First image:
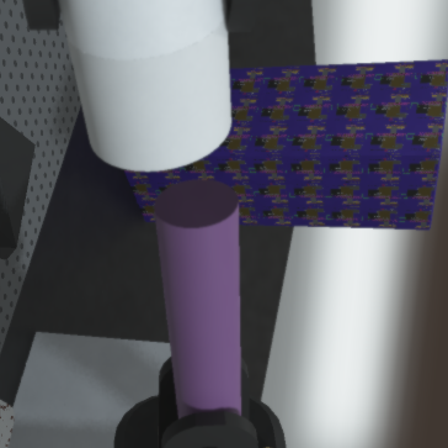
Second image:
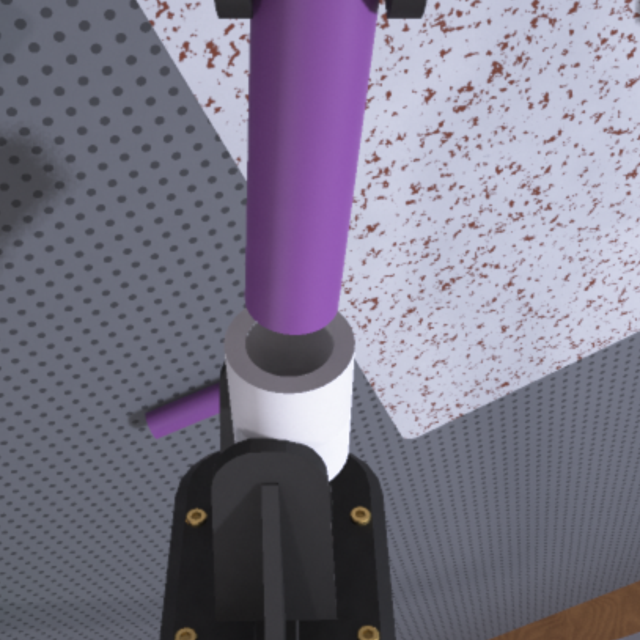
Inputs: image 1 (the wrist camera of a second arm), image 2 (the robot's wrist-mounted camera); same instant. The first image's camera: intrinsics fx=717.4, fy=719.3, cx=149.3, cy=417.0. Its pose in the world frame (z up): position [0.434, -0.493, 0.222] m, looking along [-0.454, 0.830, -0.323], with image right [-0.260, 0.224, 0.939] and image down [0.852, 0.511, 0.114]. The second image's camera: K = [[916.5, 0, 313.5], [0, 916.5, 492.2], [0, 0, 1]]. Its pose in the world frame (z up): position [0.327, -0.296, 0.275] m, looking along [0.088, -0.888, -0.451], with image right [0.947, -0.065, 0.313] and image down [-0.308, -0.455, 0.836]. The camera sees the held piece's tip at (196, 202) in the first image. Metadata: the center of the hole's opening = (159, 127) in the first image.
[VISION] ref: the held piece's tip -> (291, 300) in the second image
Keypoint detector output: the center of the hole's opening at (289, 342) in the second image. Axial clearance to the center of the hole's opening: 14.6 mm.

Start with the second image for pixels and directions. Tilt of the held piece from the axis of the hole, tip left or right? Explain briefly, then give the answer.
Tip at (291, 300)
30 mm back along its center line: (305, 126)
If it were straight, that would be at (288, 129)
The difference has a component of 16.9 px right
At about 7.91 px/mm, that's 16.9 / 7.91 = 2.1 mm
Its tail end leans asin(2.1 / 30) = 4° that way, so its tip points left
Answer: left

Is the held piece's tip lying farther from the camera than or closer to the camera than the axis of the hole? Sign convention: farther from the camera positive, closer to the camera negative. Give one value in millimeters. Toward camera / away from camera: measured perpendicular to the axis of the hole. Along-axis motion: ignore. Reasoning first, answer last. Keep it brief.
The second image: tip at (291, 300), hole at (289, 342)
The first image: tip at (196, 202), hole at (159, 127)
Let g be the gap along the axis, d the offset away from the second image's camera, and s the offset to the right in the second image
s ≈ 0.5 mm
In the second image it looks 6.4 mm out along the axis: 0.67 g + 0.74 d = 6.4
In the first image it looks 4.5 mm across the axis (right is positive): -1.0 d - 0.06 s = 4.5
Solving: g = 14.6 mm, d = -4.5 mm
Answer: -4.5

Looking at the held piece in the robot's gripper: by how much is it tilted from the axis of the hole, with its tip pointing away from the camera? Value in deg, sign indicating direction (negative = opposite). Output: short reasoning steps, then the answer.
Tip at (291, 300)
30 mm back along its center line: (305, 126)
If it were straight, that would be at (288, 129)
The difference has a component of 3.8 px farther from the camera
At about 4.96 px/mm, that's 3.8 / 4.96 = 0.8 mm
Its tail end leans asin(0.8 / 30) = 2° that way, so its tip points closer to the camera
Answer: -2
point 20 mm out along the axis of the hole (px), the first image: (173, 228)
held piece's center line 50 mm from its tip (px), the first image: (208, 396)
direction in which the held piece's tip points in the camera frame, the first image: [-0.10, -0.64, -0.76]
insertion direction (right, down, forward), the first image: [-0.13, -0.58, -0.80]
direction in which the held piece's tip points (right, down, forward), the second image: [-0.08, 0.56, 0.82]
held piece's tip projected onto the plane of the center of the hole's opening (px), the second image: (293, 362)
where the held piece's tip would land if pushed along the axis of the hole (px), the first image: (188, 125)
